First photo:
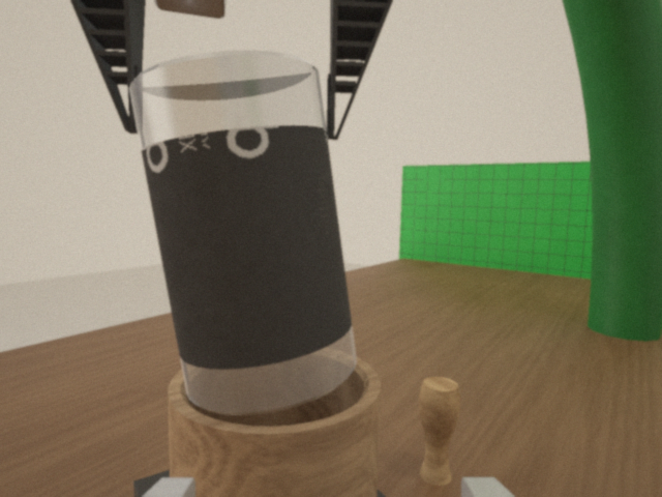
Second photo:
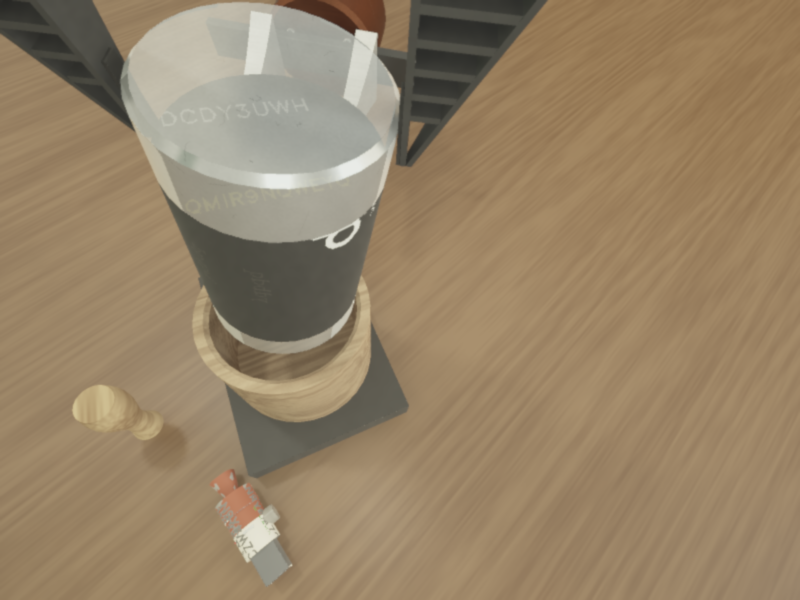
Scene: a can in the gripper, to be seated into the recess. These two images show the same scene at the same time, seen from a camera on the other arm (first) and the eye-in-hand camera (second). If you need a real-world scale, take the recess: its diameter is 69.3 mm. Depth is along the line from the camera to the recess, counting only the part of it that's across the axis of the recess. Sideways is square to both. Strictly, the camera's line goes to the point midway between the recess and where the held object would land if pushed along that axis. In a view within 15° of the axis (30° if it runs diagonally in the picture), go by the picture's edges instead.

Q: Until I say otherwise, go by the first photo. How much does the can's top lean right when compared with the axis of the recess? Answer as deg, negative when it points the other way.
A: -9
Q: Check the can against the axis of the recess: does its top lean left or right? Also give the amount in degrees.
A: 9 degrees left
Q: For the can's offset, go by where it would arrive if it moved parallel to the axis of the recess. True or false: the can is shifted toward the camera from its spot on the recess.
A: True
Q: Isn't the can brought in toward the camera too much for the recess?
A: Yes
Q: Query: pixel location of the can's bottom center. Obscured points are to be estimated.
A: [274, 373]
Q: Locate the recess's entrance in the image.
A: [277, 378]
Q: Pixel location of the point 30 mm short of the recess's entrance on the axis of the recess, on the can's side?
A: [277, 304]
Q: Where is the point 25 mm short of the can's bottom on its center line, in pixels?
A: [264, 310]
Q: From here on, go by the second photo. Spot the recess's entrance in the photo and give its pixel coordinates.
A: [283, 308]
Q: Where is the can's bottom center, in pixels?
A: [286, 290]
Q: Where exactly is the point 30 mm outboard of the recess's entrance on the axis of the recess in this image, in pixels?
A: [269, 275]
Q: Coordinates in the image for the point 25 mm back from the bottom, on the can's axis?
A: [284, 262]
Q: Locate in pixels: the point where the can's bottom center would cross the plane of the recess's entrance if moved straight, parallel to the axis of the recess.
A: [288, 295]
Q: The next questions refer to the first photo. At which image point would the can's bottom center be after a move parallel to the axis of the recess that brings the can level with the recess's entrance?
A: [274, 385]
